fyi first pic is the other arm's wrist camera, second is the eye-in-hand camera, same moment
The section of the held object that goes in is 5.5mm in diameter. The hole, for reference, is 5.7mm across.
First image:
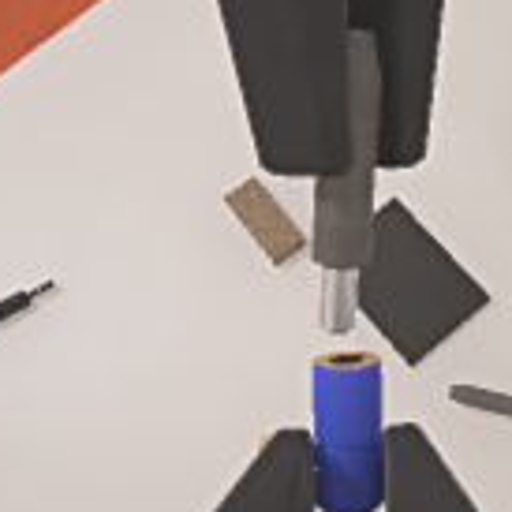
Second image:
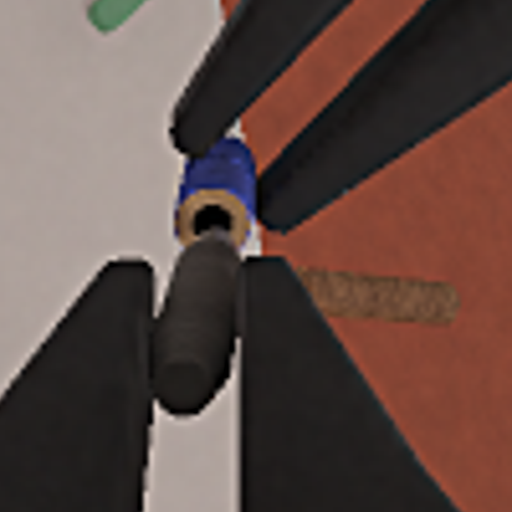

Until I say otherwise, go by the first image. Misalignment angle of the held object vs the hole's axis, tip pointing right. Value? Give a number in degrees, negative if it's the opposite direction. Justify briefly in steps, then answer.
Tip at (336,330)
30 mm back along its center line: (347,135)
If it were straight, that would be at (331,134)
The difference has a component of 16.5 px right
At about 6.75 px/mm, that's 16.5 / 6.75 = 2.4 mm
Its rear end leans asin(2.4 / 30) = 5° that way, so its tip points left
Final answer: -5
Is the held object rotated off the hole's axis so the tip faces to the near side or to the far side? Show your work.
If it were straight, the held object would be seen about 77° from end-on
It's seen about 73° from end-on
Its rear end leans 77 - 73 = 4° to the near side, so its tip points to the far side
Final answer: Far side
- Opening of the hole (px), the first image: (346,359)
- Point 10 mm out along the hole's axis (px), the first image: (344,295)
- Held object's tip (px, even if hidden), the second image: (215,246)
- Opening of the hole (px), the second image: (212,224)
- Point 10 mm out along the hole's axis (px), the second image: (208,254)
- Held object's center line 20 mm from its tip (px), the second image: (203,298)
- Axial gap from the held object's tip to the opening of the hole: 4.4 mm
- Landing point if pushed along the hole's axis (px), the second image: (217,233)
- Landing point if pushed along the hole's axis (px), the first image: (337,359)
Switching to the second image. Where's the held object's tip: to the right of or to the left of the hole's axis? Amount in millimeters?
0.8 mm right
